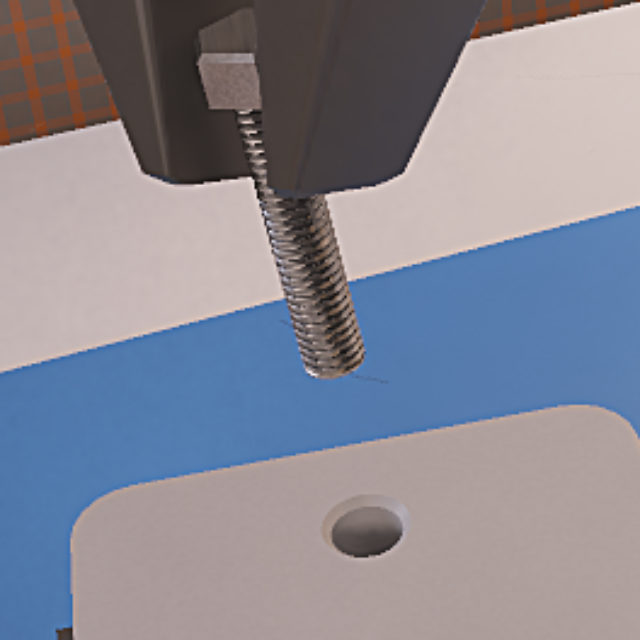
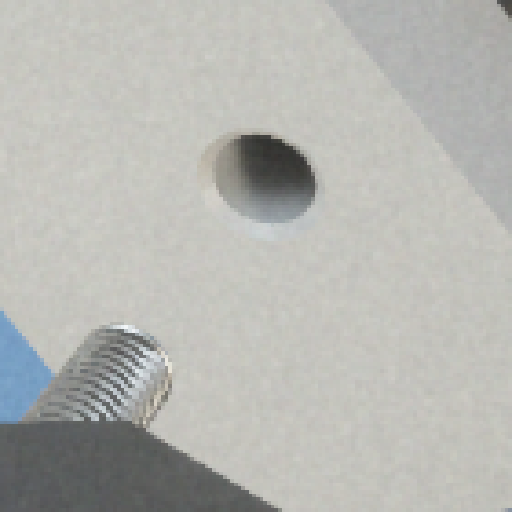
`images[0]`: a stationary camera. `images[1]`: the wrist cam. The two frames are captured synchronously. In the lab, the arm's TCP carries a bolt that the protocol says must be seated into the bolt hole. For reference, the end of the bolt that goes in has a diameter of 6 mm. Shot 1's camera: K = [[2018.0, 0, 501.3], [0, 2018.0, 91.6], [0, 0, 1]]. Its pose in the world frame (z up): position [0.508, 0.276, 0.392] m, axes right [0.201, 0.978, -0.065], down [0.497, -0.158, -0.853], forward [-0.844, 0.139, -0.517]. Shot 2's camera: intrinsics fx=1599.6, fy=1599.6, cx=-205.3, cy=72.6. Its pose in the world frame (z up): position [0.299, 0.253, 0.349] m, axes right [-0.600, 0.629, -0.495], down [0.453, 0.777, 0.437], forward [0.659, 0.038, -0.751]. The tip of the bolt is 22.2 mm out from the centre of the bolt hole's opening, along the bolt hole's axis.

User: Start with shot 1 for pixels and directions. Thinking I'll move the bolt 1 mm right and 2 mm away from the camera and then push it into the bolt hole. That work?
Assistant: Not yet. Tilt the bolt's rear end 6° right and 4° toward the camera, pivoting on its tip. Then make that move, and guide it straight in.
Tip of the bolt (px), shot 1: (335, 361)
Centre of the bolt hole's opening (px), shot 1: (366, 525)
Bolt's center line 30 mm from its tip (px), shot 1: (261, 81)
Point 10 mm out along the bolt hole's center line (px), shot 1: (355, 448)
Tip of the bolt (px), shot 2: (127, 365)
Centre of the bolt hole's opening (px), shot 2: (260, 185)
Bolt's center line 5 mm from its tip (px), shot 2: (98, 406)
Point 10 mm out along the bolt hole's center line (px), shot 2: (217, 260)
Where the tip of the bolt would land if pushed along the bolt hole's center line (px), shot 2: (234, 185)
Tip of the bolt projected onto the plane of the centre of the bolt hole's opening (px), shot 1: (359, 538)
